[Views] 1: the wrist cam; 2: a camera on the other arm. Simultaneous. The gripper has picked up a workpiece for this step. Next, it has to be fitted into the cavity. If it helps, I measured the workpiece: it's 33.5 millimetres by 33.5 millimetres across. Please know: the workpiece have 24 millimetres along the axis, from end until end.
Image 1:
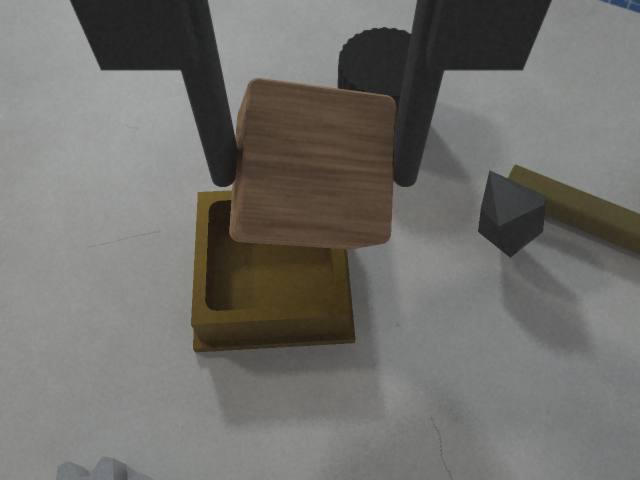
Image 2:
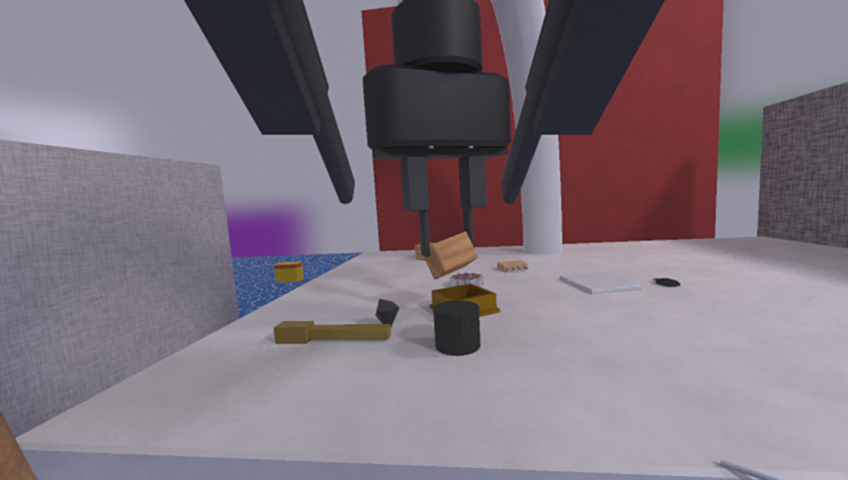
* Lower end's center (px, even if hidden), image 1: [298, 180]
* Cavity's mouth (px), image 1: [269, 250]
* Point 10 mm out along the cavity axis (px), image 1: [266, 232]
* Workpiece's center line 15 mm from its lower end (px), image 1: [312, 169]
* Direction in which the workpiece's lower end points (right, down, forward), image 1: [-0.24, 0.07, 0.97]
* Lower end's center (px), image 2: [455, 269]
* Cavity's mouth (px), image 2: [462, 291]
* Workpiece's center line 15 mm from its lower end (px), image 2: [448, 253]
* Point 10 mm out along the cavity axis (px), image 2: [462, 280]
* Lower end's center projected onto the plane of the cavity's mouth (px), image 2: [457, 295]
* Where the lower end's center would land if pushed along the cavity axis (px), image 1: [301, 226]
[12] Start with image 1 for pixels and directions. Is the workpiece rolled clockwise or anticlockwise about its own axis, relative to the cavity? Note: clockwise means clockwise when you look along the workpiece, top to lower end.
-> Clockwise
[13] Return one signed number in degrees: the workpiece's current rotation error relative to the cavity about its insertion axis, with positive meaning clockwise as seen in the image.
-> 3.5
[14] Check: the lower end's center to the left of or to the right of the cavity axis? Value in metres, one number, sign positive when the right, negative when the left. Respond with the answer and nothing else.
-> 0.0099
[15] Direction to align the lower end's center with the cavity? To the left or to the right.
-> Left
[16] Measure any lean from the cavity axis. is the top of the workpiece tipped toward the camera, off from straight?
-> yes
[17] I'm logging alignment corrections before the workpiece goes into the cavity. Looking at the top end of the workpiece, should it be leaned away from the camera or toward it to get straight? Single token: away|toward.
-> away
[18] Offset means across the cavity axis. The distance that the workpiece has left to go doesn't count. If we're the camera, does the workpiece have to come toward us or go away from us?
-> toward us
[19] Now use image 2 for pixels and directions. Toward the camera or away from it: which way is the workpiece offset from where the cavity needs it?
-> Toward
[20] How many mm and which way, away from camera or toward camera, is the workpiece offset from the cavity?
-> 10.8 mm toward the camera.
